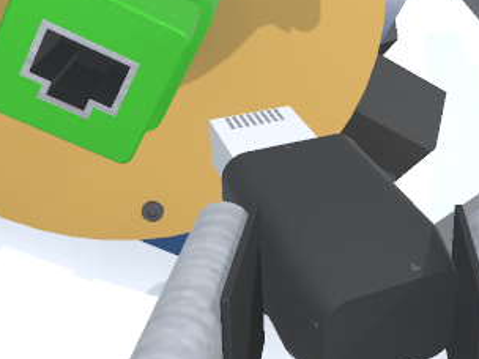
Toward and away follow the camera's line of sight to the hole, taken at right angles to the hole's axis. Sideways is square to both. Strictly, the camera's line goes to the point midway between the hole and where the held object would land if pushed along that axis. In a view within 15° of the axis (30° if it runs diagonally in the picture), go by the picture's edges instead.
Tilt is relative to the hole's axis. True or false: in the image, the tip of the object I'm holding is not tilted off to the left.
False
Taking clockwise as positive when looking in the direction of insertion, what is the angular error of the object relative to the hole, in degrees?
-29°
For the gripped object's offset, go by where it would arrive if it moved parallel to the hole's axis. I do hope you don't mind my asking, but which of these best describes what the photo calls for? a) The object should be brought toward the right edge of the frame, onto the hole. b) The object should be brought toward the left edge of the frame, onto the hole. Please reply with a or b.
b
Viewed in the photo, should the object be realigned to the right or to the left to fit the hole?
Left
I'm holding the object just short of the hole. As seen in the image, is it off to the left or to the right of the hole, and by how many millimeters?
To the right, 25 mm
